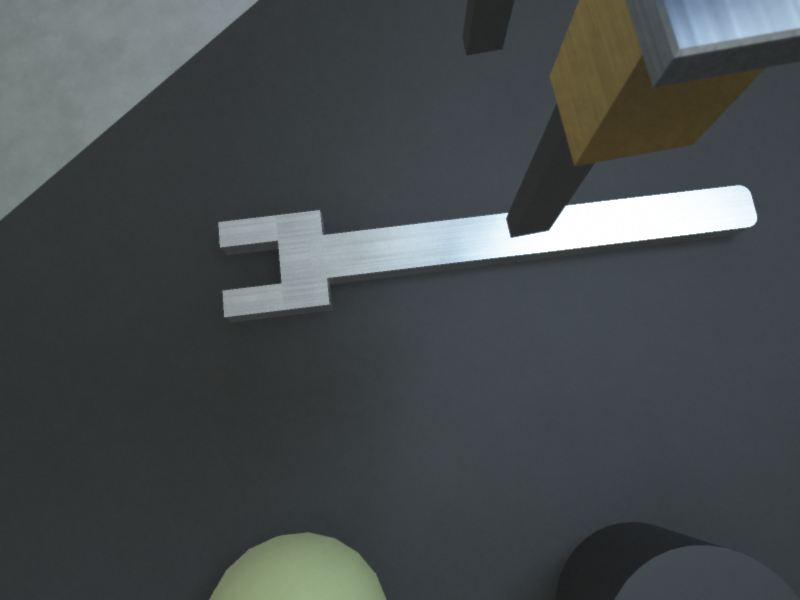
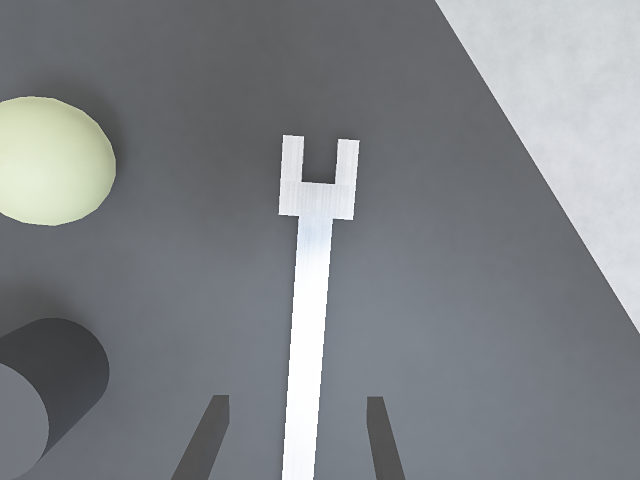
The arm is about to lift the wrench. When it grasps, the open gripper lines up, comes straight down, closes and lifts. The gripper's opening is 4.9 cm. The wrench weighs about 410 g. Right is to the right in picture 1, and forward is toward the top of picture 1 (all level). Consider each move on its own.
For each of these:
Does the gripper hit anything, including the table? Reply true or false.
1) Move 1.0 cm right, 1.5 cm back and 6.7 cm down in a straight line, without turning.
false
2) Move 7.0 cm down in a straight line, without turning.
false
